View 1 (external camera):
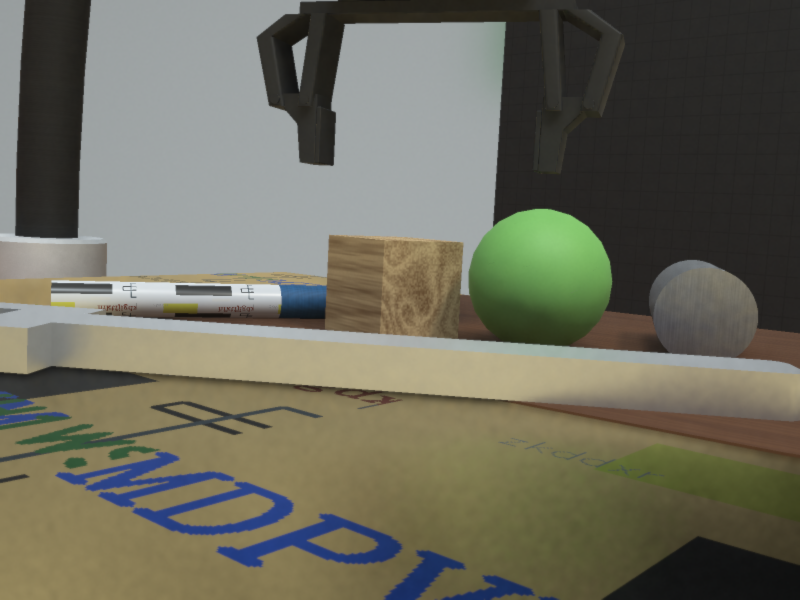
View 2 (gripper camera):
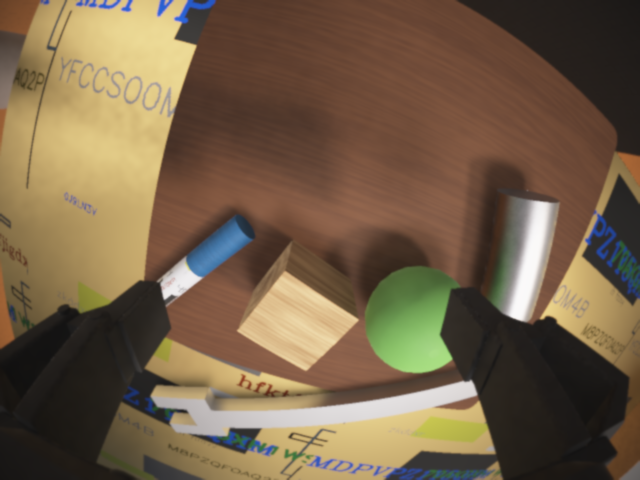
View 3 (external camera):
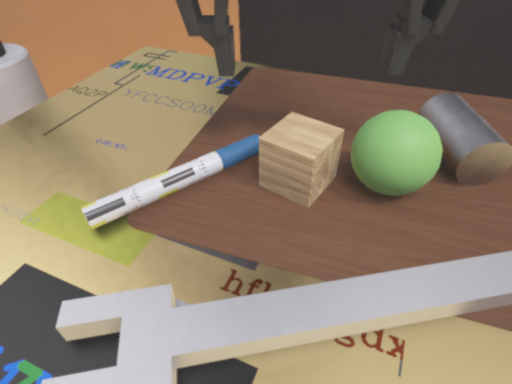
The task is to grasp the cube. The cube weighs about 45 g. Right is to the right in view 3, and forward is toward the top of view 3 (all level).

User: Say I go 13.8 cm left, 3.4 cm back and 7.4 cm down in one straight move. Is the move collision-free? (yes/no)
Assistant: no
